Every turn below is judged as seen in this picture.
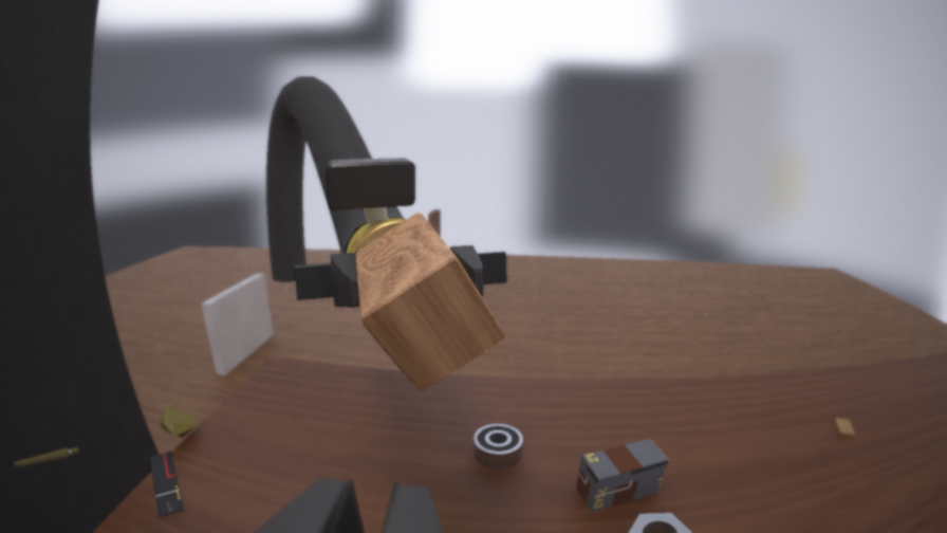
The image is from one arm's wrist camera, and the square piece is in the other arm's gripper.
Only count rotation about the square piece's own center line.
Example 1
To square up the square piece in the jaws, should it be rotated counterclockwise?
No
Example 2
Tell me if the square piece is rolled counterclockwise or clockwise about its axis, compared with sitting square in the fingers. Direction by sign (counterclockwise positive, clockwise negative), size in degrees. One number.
31
